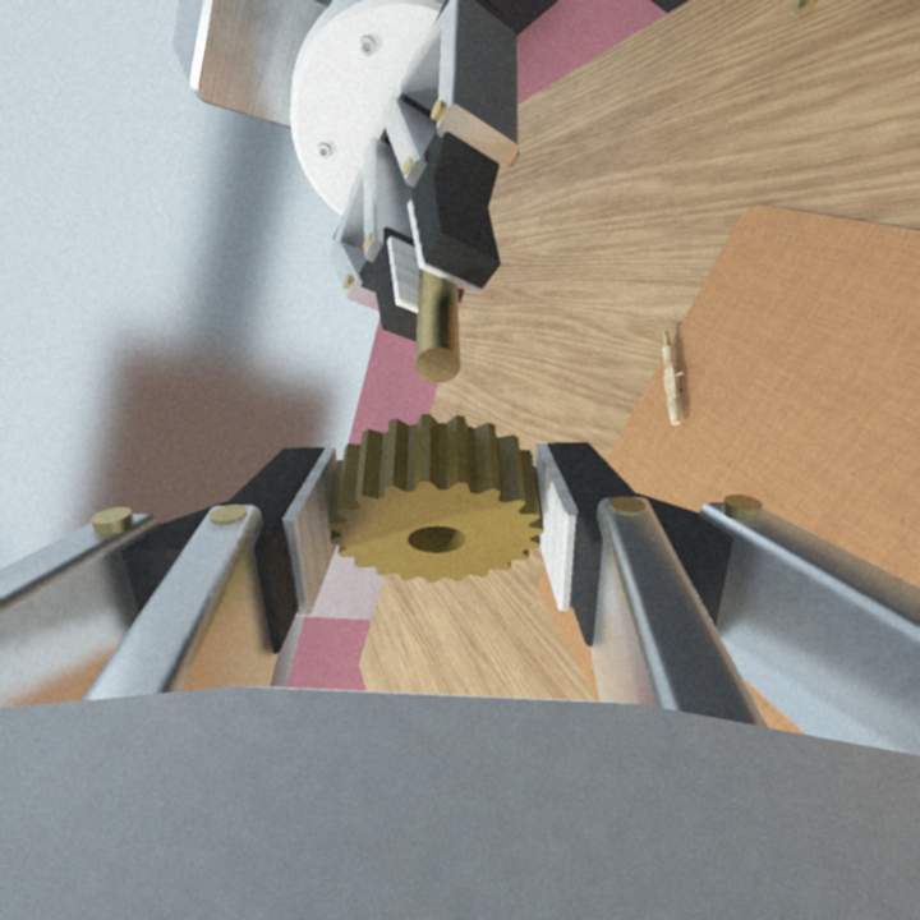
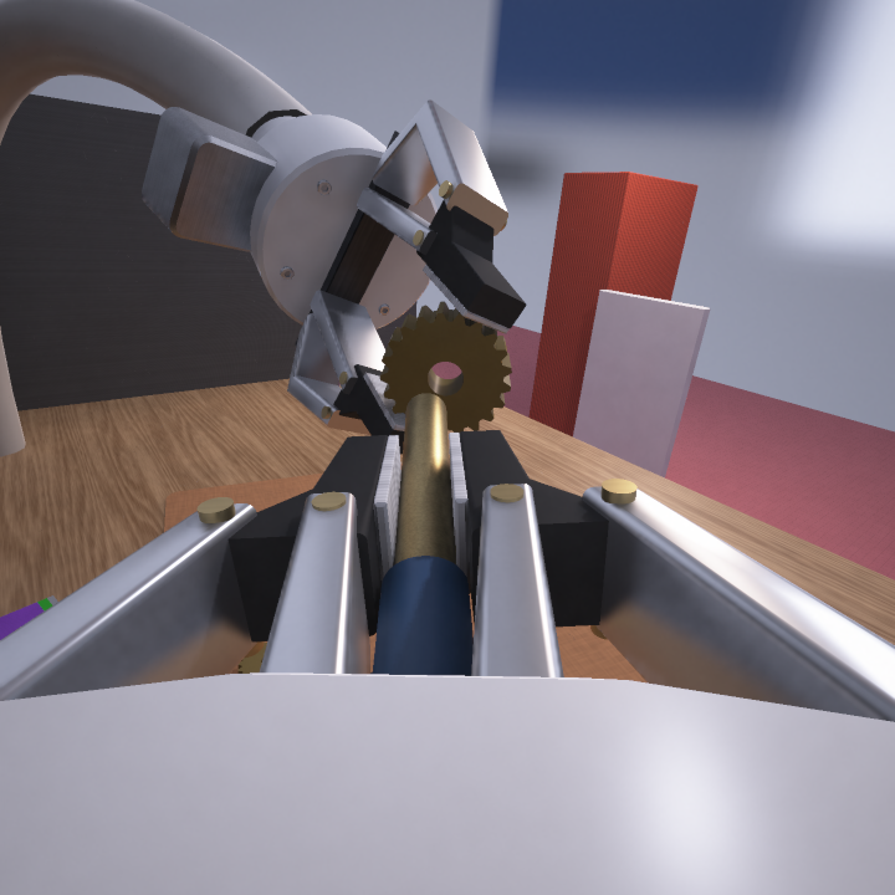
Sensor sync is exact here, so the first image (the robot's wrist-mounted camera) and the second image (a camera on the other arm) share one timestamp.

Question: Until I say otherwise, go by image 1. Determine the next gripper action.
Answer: Swing the held object's back end 5° towards the camera, pivoting on its leading end. Move the held object 6.1 mm towards the camera. Then guide it straight on.
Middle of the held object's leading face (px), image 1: (437, 478)
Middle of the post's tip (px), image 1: (437, 365)
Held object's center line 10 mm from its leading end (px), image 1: (436, 524)
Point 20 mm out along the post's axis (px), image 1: (437, 433)
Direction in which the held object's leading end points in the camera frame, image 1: [-0.02, -0.81, 0.58]
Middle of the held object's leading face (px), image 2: (445, 379)
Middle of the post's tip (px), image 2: (426, 411)
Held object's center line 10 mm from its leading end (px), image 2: (447, 367)
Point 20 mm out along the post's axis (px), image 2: (426, 378)
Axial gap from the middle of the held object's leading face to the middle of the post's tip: 26.0 mm
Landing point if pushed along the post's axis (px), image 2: (448, 421)
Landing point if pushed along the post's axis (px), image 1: (437, 387)

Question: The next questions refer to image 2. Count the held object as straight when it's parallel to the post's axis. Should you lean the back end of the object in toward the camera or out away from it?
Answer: toward

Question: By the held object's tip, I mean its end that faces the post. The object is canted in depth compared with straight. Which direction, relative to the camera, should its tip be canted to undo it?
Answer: Away from the camera

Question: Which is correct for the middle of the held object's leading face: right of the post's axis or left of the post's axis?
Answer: Right

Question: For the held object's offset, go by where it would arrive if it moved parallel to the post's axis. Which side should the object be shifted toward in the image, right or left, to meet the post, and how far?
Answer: Left, 5.4 mm
